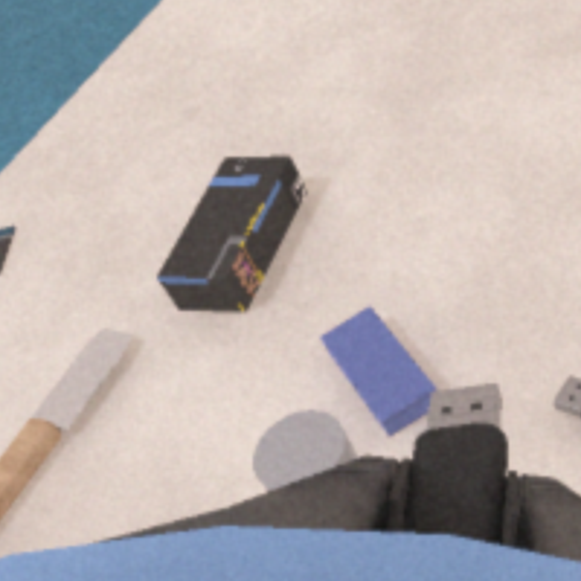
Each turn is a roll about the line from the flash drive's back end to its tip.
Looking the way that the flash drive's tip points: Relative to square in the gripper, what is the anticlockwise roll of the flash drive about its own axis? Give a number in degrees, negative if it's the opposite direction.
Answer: 19
